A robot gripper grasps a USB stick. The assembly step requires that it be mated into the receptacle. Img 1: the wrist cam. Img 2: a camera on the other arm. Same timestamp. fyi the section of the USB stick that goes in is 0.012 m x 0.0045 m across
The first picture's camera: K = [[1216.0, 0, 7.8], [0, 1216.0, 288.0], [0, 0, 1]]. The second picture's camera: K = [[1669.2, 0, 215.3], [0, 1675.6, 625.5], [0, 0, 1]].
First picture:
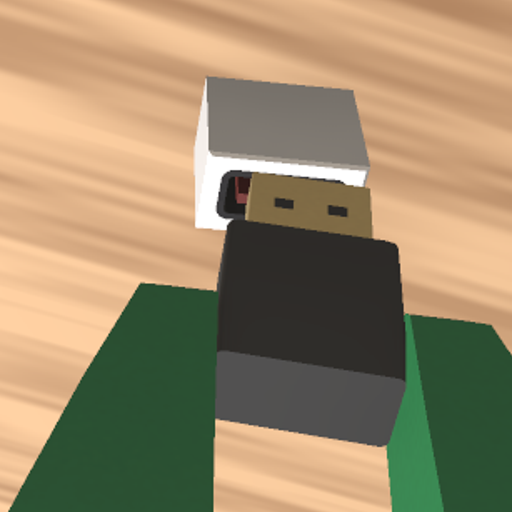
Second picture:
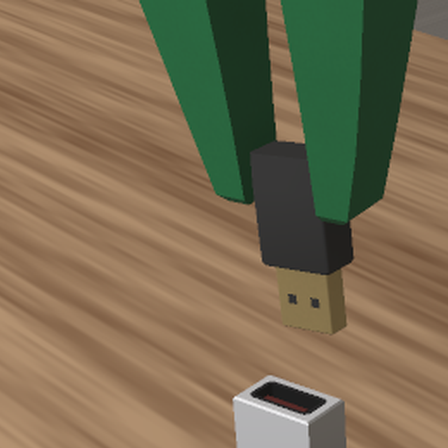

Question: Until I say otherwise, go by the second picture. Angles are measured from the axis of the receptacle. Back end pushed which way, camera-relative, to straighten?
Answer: Toward the camera.
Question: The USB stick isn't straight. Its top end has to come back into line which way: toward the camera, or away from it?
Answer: toward
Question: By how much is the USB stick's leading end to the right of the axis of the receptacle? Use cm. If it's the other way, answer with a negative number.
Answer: 0.6
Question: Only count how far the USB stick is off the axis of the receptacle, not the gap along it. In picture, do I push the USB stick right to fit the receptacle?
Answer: No
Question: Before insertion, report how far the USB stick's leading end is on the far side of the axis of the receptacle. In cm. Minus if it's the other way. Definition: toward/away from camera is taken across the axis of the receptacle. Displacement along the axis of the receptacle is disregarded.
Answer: 0.6
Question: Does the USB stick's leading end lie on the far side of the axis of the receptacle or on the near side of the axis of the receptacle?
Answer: Far side
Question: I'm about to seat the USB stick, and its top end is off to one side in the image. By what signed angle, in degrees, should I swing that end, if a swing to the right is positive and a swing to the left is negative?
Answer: 3°
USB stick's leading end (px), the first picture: (307, 197)
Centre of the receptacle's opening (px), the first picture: (280, 199)
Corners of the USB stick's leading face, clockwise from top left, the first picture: (252, 170), (370, 186), (361, 223), (246, 206)
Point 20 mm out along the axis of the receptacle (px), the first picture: (293, 308)
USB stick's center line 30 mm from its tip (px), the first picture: (303, 379)
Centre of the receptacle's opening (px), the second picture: (288, 397)
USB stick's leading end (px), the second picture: (314, 326)
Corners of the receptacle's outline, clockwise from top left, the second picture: (253, 394), (270, 383), (323, 401), (305, 413)
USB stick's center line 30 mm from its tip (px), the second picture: (297, 164)
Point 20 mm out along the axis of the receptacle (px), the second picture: (281, 299)
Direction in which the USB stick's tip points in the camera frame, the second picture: [0.13, 0.85, 0.52]
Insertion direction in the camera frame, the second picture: [0.08, 0.80, 0.60]
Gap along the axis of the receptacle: 1.1 cm
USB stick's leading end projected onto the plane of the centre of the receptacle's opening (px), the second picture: (317, 380)
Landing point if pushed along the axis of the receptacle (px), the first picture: (299, 140)
